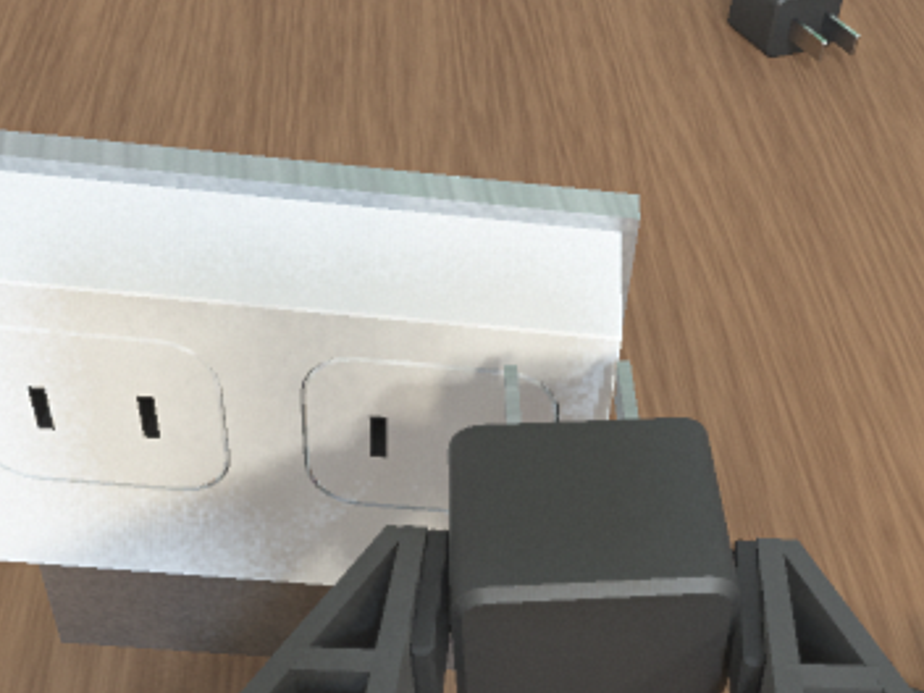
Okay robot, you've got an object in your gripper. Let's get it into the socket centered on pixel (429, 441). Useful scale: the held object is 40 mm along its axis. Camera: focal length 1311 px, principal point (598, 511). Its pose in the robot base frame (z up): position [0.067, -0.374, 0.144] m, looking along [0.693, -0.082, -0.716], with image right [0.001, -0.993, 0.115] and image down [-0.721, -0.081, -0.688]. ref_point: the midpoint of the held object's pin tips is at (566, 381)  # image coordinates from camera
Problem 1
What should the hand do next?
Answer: Swing the object's tail end 5 degrees to the left, pivoting on its tip. Roll it 5 degrees clockwise, as seen from its tail end. Move the object 15.6 mm to the left and 15.2 mm away from the viewer. Then slide it straight in.
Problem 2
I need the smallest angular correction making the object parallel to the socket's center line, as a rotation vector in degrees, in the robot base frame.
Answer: [0, 0, -5]
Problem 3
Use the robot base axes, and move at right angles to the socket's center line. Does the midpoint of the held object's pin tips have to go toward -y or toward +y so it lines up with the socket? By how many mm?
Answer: +y, 15.6 mm
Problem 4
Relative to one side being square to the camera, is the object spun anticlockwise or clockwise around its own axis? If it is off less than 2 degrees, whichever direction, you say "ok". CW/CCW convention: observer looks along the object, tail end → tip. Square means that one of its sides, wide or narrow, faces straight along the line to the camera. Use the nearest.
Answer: clockwise
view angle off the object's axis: 41 degrees
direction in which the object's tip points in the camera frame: [-0.09, -0.73, 0.68]
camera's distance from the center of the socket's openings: 16.4 cm
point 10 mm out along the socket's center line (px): (422, 499)
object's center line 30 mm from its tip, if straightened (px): (561, 579)
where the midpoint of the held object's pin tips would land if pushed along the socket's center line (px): (567, 358)
